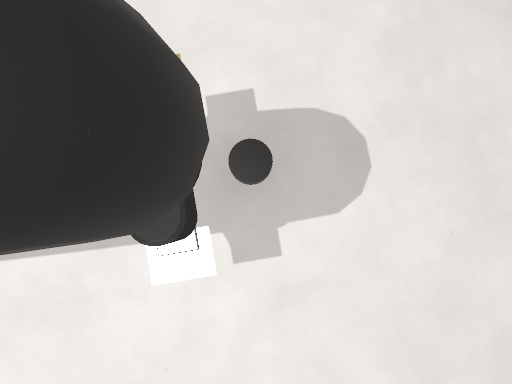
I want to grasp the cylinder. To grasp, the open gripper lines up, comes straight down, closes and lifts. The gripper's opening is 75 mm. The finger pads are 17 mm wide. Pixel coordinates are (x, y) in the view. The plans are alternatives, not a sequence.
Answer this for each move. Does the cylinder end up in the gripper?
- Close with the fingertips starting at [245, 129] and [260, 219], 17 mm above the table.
Yes
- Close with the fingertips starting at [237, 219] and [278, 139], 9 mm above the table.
Yes
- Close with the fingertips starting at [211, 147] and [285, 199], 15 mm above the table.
Yes
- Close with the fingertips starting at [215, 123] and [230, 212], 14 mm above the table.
No
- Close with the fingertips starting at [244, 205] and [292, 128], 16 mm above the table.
Yes
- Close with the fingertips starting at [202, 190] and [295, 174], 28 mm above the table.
No
